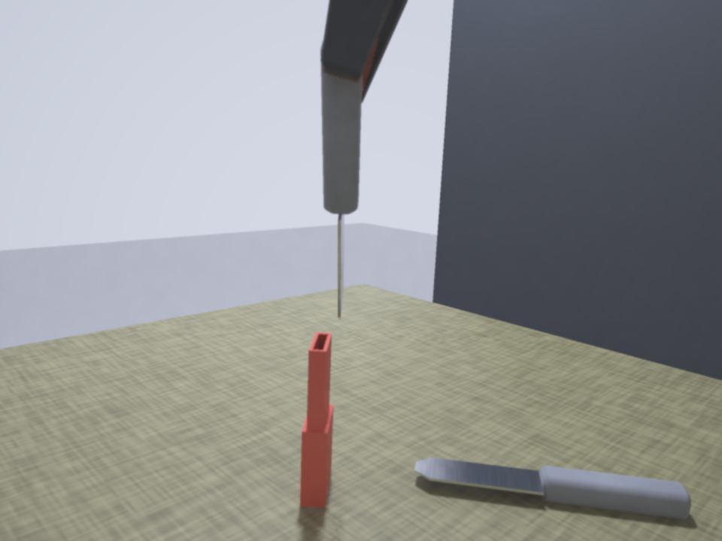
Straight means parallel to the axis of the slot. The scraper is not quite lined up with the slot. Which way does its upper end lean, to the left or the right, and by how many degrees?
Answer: To the left, 2°
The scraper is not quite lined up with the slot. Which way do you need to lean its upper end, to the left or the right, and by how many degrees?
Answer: To the right, 2°
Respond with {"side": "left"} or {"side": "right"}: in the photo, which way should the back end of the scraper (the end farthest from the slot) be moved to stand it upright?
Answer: {"side": "right"}
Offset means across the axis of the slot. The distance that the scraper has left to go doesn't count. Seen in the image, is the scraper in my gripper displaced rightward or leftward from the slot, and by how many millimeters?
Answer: Rightward, 9 mm
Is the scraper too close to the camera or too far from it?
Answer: Too far
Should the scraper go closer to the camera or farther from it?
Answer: Closer
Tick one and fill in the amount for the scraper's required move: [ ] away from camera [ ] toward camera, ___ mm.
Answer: Toward camera, 10 mm
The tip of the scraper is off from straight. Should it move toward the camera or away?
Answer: toward
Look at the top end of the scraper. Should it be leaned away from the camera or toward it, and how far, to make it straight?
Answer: Away from the camera, 29 degrees
